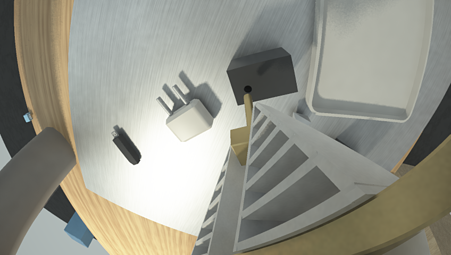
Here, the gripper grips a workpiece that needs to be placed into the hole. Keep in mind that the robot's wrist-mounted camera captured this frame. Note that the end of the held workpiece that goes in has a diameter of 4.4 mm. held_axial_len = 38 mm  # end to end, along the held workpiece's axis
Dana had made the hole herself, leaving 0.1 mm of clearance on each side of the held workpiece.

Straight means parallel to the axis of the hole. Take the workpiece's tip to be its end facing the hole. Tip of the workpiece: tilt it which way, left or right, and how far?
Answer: 6° to the right
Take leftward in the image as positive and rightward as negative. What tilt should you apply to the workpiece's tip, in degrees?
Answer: -6°
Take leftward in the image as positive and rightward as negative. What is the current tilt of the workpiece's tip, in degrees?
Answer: 6°
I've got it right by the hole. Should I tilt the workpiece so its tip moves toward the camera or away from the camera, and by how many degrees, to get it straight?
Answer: Tip away from the camera, 15°
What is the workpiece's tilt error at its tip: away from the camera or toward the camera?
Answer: The tip is off by 15° toward the camera.
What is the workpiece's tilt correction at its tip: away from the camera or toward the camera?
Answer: The tip needs 15° away from the camera.
